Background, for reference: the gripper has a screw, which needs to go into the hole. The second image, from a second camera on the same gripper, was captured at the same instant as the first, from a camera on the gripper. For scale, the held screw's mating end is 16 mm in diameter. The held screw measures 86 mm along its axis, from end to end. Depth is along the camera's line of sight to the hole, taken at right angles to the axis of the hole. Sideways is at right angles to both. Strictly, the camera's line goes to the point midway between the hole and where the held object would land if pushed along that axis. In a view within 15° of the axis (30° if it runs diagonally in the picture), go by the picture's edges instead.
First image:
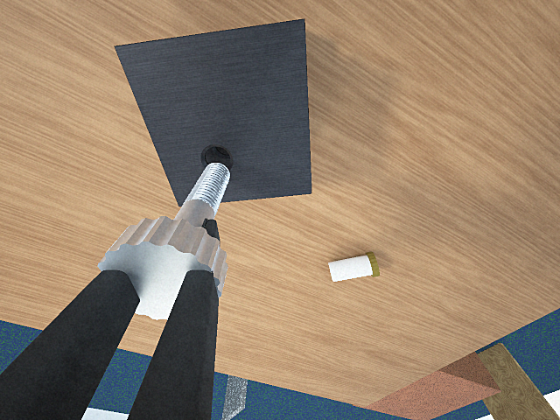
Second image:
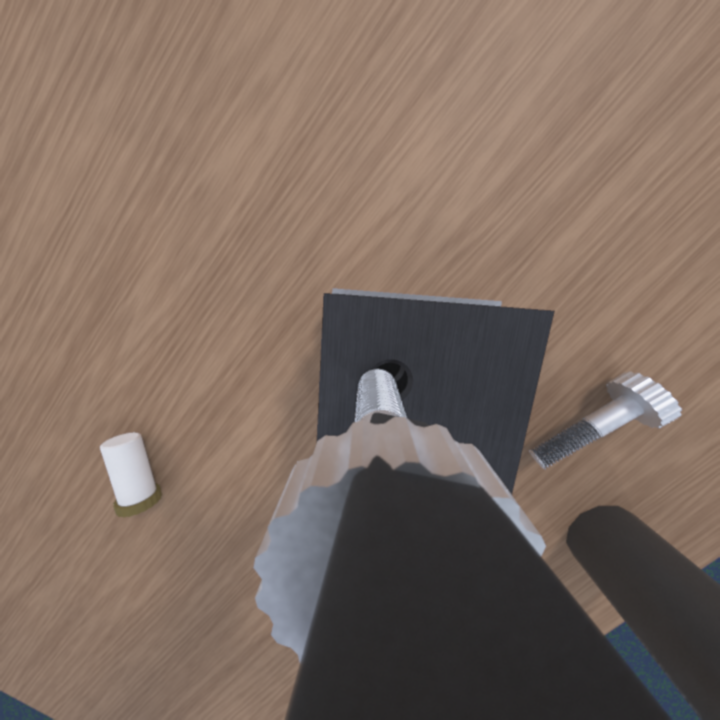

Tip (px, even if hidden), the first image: (217, 173)
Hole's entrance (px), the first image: (217, 160)
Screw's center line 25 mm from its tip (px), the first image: (207, 193)
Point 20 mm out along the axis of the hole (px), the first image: (209, 173)
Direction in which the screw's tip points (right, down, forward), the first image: [0.00, -0.54, 0.84]
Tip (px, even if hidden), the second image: (376, 386)
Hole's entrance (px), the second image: (390, 381)
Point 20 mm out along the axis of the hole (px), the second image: (394, 397)
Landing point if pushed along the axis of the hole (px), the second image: (376, 381)
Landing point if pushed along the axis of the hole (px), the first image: (220, 169)
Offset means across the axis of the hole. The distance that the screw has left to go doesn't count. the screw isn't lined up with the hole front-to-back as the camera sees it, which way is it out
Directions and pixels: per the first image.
back, away from the camera
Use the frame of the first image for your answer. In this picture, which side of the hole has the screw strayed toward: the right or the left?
It has strayed toward the right.
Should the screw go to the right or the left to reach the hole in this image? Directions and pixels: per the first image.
The left
